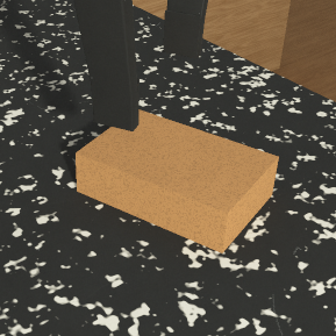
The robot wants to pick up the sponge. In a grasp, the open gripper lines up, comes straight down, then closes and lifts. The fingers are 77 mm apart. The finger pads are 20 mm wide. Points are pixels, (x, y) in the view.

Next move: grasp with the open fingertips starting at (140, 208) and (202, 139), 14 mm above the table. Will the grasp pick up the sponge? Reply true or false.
true
